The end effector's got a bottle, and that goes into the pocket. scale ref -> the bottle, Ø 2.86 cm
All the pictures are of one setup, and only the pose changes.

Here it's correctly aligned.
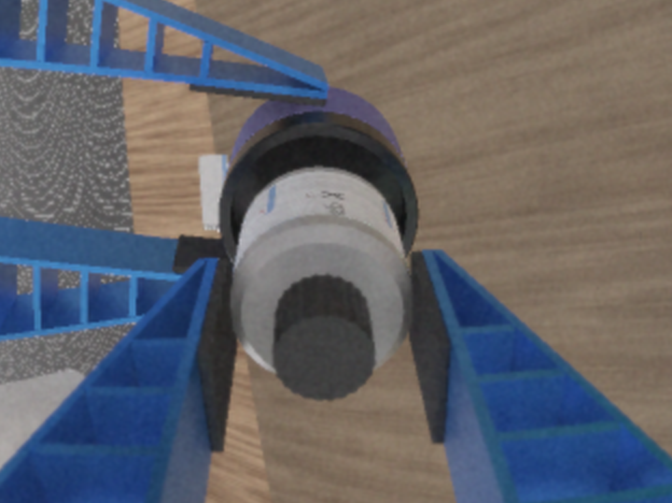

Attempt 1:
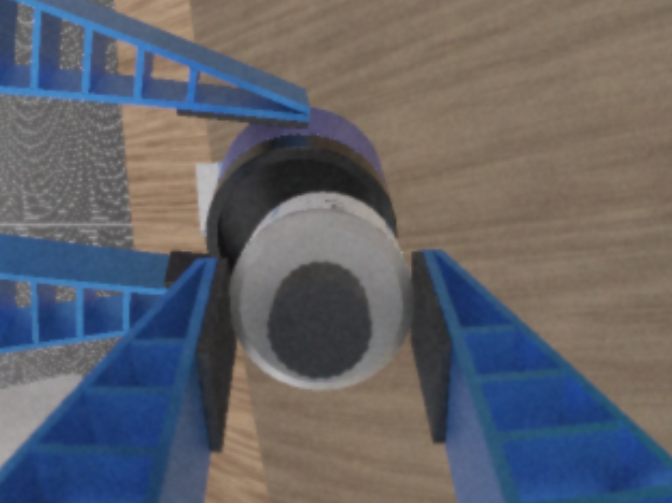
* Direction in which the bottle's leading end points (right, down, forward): [0.01, -0.13, 0.99]

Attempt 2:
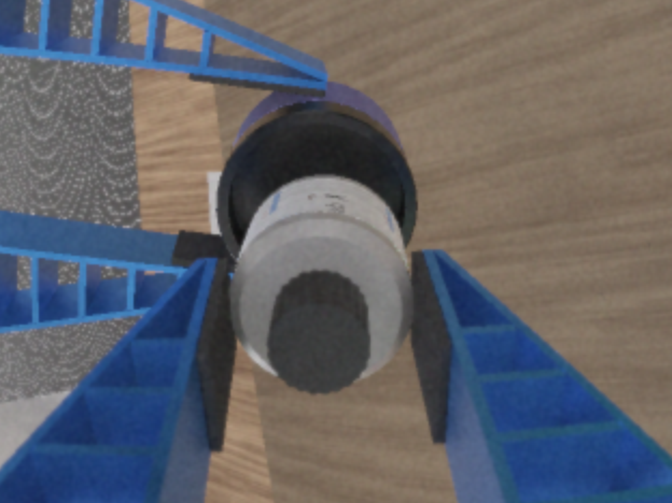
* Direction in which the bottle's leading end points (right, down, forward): [0.02, -0.30, 0.95]

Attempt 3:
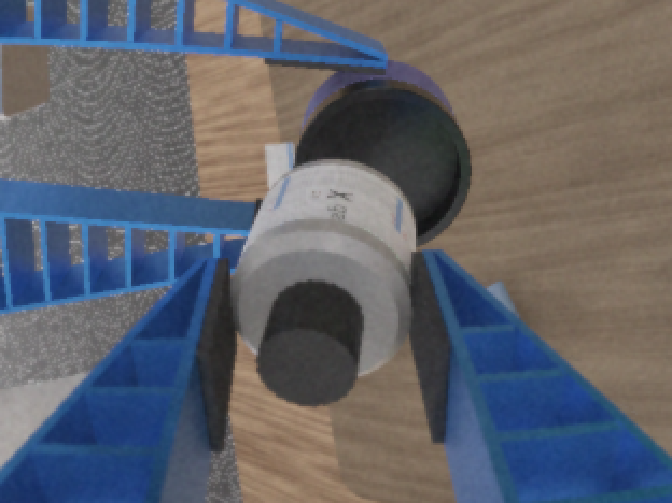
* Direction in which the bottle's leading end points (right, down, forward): [0.12, -0.47, 0.88]
